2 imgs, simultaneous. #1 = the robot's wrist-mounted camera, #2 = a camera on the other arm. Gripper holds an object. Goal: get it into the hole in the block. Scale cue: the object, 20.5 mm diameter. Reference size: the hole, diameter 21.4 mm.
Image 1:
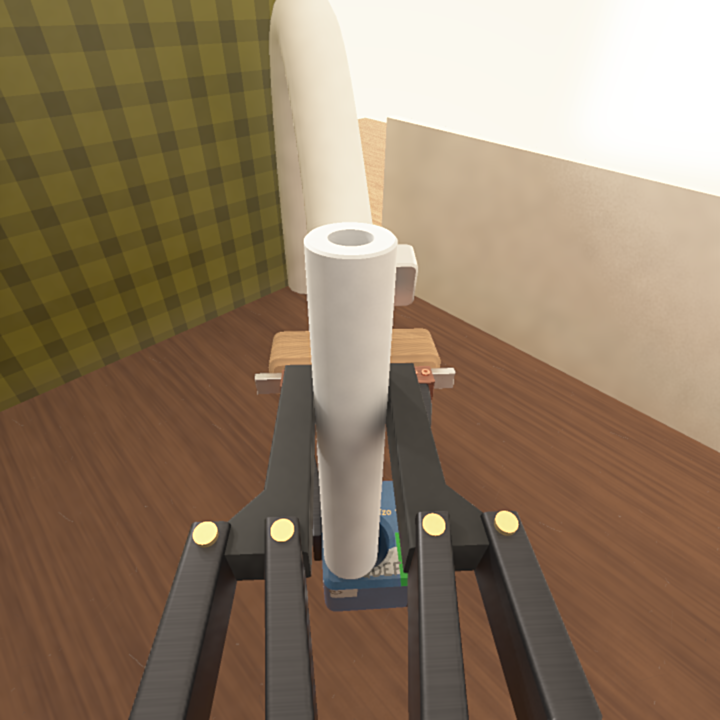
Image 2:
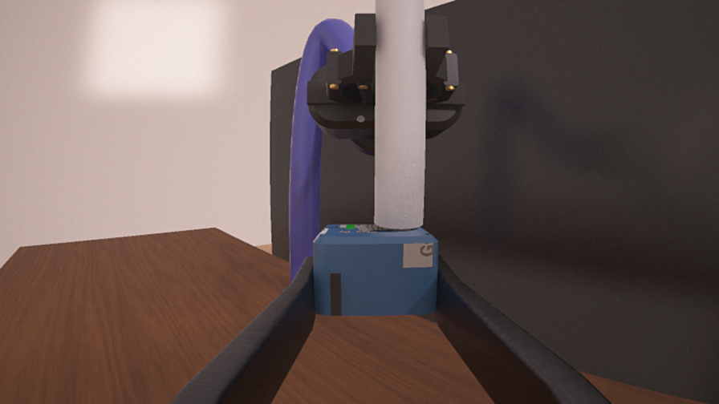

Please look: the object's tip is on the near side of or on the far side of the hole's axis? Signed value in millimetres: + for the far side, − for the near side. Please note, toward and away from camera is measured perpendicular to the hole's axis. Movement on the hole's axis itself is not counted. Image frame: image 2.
6
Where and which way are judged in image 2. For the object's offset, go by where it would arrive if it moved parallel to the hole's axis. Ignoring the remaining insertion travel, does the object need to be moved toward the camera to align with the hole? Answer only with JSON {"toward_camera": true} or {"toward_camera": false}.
{"toward_camera": true}
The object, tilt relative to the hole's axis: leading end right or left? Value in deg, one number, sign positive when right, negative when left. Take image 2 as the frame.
-1
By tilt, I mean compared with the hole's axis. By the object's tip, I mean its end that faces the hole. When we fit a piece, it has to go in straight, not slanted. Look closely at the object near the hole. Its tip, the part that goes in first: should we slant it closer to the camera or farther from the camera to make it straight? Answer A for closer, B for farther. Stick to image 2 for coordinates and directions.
A
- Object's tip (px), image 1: (350, 553)
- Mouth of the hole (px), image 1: (363, 540)
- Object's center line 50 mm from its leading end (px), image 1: (350, 467)
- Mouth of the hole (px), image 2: (386, 228)
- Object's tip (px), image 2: (398, 222)
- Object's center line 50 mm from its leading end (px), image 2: (400, 103)
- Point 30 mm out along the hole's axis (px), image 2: (386, 154)
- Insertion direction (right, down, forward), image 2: [0.00, 1.00, 0.04]
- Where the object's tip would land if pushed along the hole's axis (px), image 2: (398, 226)
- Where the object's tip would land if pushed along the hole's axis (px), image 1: (350, 554)
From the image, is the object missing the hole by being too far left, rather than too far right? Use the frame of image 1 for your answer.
Yes
